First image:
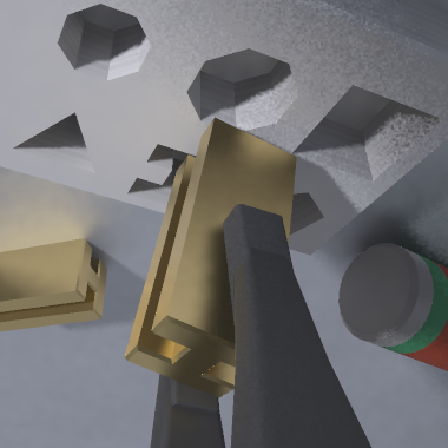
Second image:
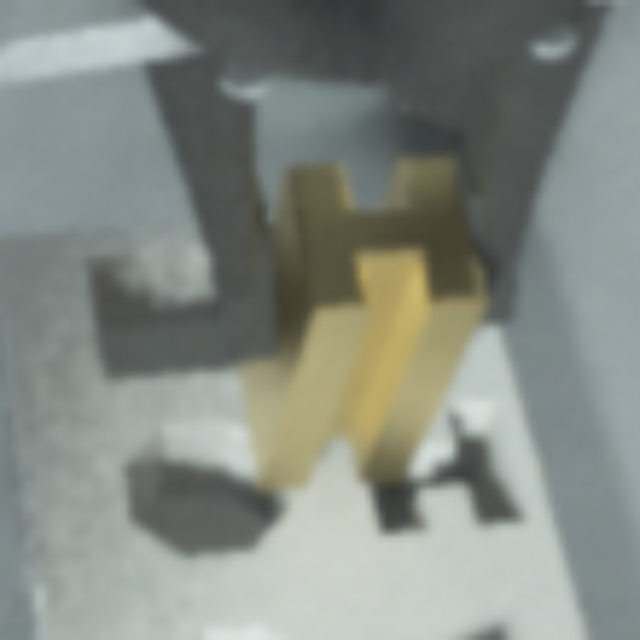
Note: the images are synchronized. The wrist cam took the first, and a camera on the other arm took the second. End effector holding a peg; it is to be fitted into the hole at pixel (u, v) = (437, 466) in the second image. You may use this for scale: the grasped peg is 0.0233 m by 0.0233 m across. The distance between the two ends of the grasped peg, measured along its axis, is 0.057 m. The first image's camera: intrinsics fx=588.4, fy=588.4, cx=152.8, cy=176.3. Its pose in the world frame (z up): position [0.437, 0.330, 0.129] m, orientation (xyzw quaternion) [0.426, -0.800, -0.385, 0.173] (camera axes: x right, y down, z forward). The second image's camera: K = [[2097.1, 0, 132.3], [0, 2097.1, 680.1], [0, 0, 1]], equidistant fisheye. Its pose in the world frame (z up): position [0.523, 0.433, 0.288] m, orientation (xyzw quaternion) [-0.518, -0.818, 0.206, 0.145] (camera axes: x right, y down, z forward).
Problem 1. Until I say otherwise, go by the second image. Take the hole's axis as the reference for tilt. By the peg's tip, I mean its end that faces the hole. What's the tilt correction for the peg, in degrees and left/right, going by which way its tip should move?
5.2° right
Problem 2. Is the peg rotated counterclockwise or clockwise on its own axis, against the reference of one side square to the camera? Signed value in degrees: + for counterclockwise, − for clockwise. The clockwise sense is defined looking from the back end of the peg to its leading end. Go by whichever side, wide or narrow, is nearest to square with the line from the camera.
26.5
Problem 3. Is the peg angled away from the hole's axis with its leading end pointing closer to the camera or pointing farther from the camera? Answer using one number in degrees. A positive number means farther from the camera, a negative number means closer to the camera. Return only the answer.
9.1
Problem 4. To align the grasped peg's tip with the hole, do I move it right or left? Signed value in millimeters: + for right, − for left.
19.5
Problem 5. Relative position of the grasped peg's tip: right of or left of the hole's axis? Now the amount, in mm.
Left, 19.5 mm
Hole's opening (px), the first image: [179, 181]
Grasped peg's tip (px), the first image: [234, 162]
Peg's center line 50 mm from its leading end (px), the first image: [201, 331]
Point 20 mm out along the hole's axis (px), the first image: [178, 239]
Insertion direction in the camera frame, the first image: [0.05, -0.76, 0.64]
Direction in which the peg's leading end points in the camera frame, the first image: [0.23, -0.72, 0.66]
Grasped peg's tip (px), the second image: [320, 420]
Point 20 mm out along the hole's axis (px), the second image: [456, 389]
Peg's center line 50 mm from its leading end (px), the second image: [377, 258]
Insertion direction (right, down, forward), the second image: [-0.02, 0.49, 0.87]
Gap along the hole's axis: 4.0 mm
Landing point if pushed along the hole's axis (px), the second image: [317, 436]
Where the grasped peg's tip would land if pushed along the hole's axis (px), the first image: [233, 151]
